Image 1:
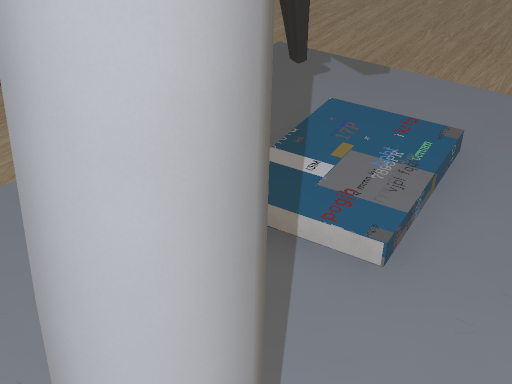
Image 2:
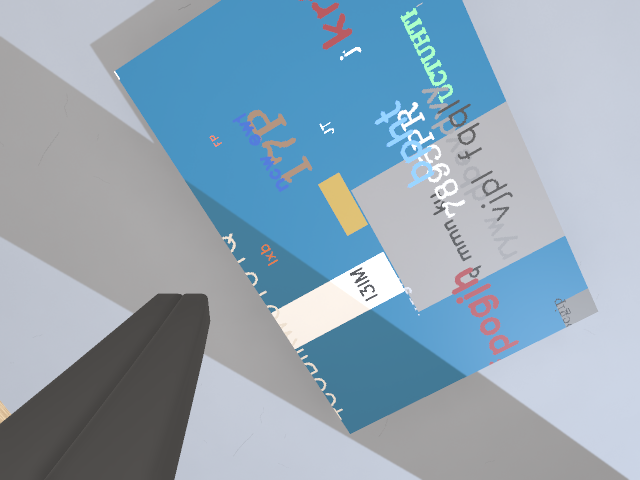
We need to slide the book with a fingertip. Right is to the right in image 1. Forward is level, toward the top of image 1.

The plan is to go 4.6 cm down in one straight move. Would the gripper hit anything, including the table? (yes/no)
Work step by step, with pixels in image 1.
Path of the gripper's tip: (298, 60) to (295, 112)
Height above the table: 8.6 cm to 4.0 cm
Nothing is in the way.
Answer: no
